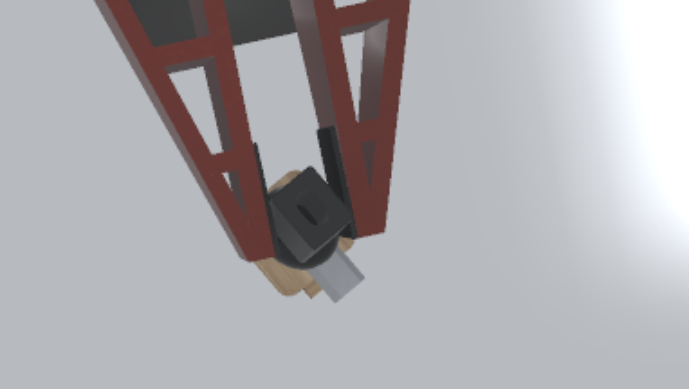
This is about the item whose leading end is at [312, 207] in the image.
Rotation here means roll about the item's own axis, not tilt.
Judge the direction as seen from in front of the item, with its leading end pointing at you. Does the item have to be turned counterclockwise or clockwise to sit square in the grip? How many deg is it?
28° clockwise
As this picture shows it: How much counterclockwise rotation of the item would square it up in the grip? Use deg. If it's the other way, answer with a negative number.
-28
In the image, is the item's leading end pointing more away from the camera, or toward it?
Toward
